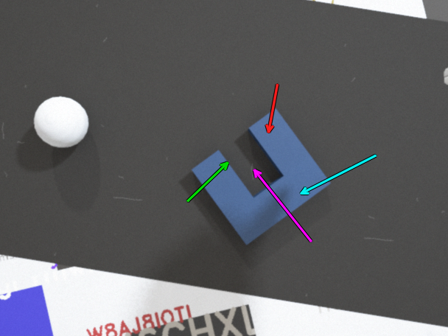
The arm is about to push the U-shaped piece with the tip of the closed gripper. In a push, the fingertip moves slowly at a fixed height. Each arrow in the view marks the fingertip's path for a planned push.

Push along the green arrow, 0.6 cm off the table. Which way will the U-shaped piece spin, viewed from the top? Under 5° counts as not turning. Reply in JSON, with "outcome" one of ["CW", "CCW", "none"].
{"outcome": "CW"}
